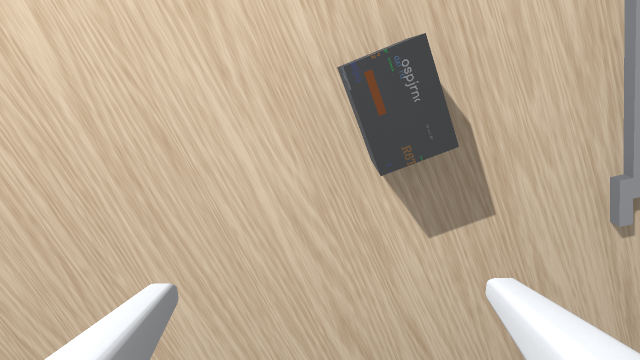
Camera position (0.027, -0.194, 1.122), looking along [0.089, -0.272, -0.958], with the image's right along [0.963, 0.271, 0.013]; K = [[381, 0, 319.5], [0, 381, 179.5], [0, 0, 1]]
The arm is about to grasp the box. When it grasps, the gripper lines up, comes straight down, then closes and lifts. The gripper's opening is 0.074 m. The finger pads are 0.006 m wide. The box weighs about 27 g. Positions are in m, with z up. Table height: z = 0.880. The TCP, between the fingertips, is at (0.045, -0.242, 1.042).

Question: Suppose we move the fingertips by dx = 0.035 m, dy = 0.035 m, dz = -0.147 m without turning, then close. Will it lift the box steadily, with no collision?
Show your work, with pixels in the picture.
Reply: Open fingertips: (332, 115) and (457, 113)
Their height above the table: 0.015 m
Way in: clear.
The fingers overlap it by 0.023 m from their tips.
Width at the pads: 0.050 m
Once gripped, the pads press on it about 20° from head-on.
Weight: about 27 g
Center of mass: (394, 104), 0.006 m horizontally from the middle of where it's gripped
The pads can hold that.
Answer: Yes.

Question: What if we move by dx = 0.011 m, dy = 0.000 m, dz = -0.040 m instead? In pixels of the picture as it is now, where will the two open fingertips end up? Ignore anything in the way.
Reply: (249, 234) and (465, 231)

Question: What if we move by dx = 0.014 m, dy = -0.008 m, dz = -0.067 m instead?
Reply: (263, 225) and (440, 222)

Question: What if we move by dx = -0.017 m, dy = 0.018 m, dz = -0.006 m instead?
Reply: (127, 199) and (437, 194)

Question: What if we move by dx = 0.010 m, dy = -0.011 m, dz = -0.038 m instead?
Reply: (238, 263) and (452, 260)

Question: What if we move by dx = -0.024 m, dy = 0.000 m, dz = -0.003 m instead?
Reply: (83, 264) and (391, 259)

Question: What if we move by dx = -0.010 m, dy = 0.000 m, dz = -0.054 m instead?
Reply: (201, 204) and (398, 201)
